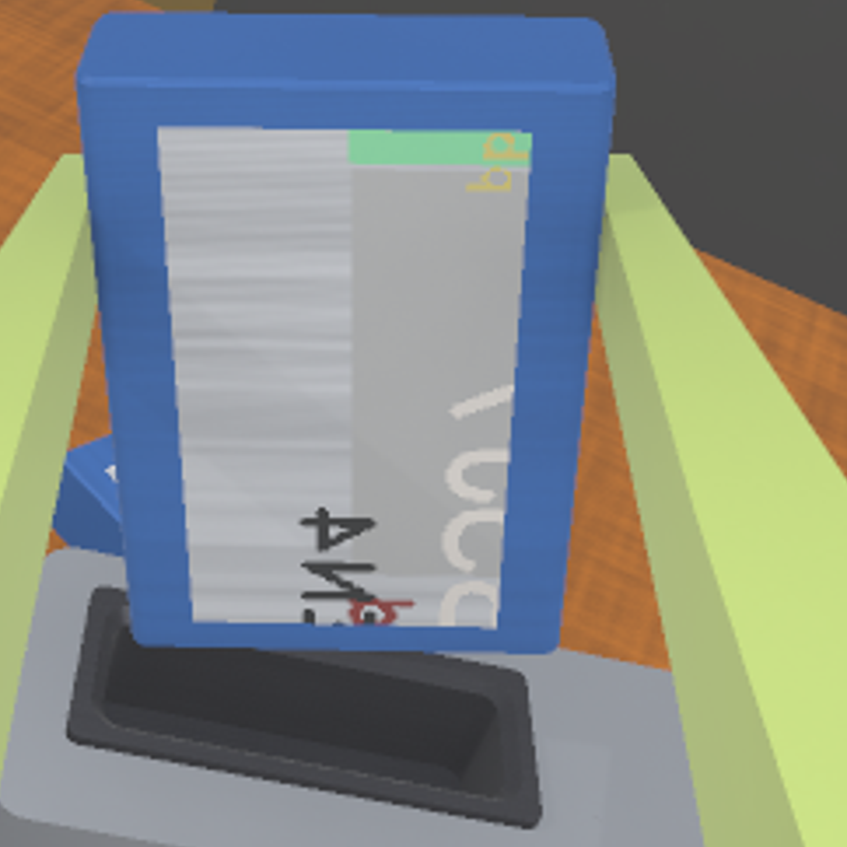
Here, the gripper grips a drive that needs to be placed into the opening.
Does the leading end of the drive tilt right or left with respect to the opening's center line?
Right
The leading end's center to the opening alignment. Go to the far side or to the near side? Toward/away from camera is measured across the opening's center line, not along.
Near side
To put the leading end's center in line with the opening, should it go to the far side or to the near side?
Near side
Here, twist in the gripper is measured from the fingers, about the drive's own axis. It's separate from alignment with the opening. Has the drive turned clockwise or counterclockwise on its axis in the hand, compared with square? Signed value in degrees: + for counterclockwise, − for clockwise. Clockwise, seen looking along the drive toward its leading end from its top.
-2
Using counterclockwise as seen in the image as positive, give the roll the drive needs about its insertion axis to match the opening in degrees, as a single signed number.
2
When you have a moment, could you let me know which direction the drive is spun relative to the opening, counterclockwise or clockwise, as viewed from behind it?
Clockwise
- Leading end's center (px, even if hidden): [346, 605]
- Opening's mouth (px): [312, 700]
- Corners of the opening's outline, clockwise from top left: [119, 611], [500, 689], [511, 792], [102, 714]
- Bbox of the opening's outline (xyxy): [102, 611, 511, 792]
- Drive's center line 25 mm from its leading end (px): [346, 451]
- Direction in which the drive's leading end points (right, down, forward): [0.00, 0.84, 0.54]
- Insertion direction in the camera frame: [-0.28, 0.80, 0.53]
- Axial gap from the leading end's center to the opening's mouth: 1.55 cm
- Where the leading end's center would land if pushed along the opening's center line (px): [313, 685]
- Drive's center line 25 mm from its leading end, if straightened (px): [406, 459]
